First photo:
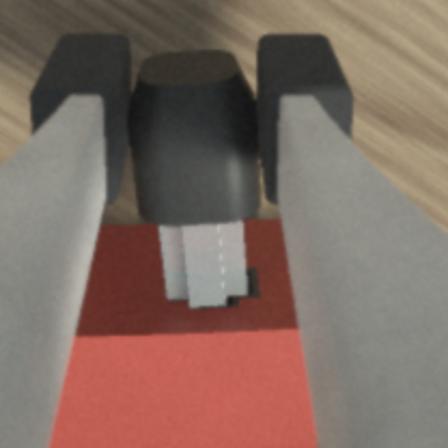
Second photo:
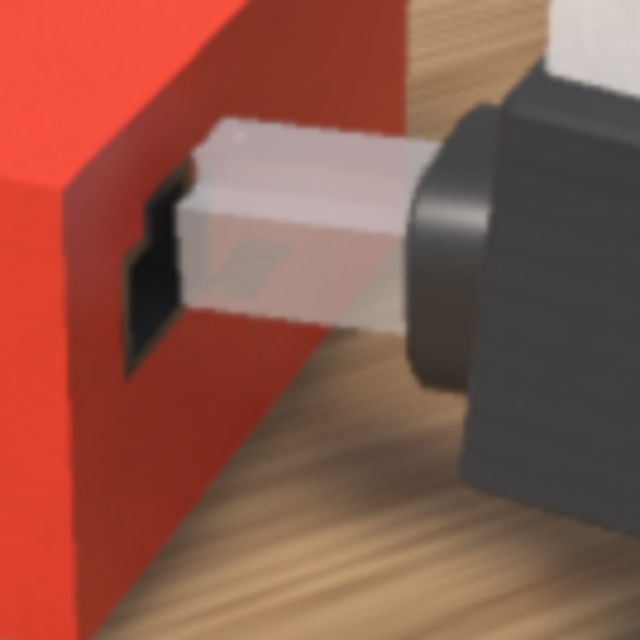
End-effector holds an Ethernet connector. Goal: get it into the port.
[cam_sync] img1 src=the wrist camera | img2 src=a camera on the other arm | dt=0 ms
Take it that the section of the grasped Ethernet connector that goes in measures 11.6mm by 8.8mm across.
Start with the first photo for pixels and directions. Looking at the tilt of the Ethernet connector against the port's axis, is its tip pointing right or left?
right

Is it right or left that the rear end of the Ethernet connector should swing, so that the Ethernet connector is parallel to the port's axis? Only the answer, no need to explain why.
right

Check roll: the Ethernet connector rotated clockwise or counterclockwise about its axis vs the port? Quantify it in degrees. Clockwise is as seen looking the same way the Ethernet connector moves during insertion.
clockwise, 1.3 deg

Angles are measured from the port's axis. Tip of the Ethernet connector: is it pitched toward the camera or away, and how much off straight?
Away, 3.5°

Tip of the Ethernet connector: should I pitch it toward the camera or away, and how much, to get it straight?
Toward, 3.5°

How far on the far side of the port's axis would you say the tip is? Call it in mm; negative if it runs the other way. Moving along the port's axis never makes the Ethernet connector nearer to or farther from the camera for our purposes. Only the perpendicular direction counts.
-4
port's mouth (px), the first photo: (213, 284)
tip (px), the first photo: (207, 284)
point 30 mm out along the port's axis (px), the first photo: (207, 104)
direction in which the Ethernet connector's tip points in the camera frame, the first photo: [0.07, 0.93, 0.36]
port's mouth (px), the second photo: (167, 271)
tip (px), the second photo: (211, 215)
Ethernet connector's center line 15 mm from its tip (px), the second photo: (445, 244)
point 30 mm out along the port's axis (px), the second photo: (631, 366)
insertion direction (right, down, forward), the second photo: [-0.93, -0.21, 0.29]
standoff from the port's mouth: 3 mm
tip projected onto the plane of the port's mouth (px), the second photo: (173, 208)
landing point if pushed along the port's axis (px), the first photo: (207, 298)

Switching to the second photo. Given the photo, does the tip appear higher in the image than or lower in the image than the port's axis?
higher

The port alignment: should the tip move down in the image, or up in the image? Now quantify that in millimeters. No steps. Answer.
down, 4 mm
